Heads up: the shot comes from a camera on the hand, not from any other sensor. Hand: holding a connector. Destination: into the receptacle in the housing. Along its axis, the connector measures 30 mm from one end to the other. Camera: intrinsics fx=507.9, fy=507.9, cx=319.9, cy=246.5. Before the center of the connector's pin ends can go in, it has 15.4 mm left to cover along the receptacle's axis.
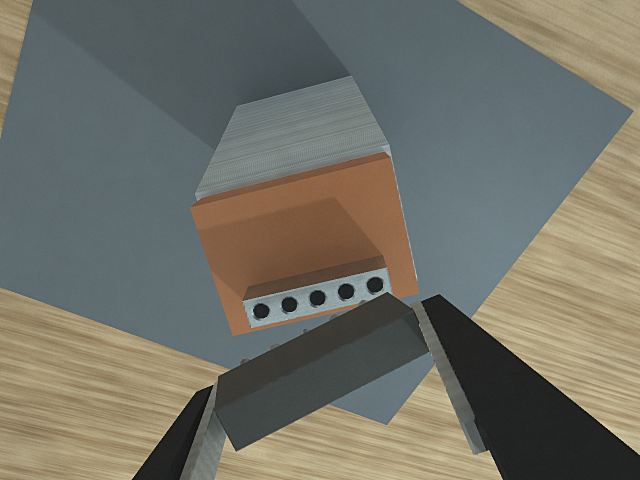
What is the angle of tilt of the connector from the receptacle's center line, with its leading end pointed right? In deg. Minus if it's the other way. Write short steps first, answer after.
Leading end at (305, 335)
30 mm back along its center line: (325, 379)
If it were straight, that would be at (299, 408)
The difference has a component of 24.3 px right
At about 5.36 px/mm, that's 24.3 / 5.36 = 4.5 mm
Its rear end leans asin(4.5 / 30) = 9° that way, so its leading end points left
Answer: -9
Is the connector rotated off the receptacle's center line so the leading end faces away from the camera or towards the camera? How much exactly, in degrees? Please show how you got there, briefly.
Leading end at (305, 335)
30 mm back along its center line: (325, 379)
If it were straight, that would be at (299, 408)
The difference has a component of 27.3 px towards the camera
At about 4.67 px/mm, that's 27.3 / 4.67 = 5.8 mm
Its rear end leans asin(5.8 / 30) = 11° that way, so its leading end points away from the camera
Answer: 11 degrees away
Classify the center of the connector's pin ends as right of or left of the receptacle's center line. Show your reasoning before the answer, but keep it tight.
Leading end at (305, 335), receptacle at (317, 299)
Gap along the axis ≈ 15.4 mm
Pushed straight in, it lands at (307, 309)
Its miss has a component of 9.0 px left
Scale that way ≈ 3.68 px/mm
Offset = 9.0 / 3.68 = 2.4 mm
Answer: Left
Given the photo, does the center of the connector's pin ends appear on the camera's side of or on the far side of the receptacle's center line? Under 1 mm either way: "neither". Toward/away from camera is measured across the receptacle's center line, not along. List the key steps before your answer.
Leading end at (305, 335), receptacle at (317, 299)
Gap along the axis ≈ 15.4 mm
Pushed straight in, it lands at (307, 309)
Its miss has a component of 10.8 px away from the camera
Scale that way ≈ 3.39 px/mm
Offset = 10.8 / 3.39 = 3.2 mm
Answer: Far side
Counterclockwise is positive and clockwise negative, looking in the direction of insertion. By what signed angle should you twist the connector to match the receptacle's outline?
-10°
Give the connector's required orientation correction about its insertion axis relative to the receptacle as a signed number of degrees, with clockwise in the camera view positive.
10°
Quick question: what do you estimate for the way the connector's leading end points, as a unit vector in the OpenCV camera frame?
[-0.15, -0.11, 0.98]
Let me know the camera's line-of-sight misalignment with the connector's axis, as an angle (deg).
17
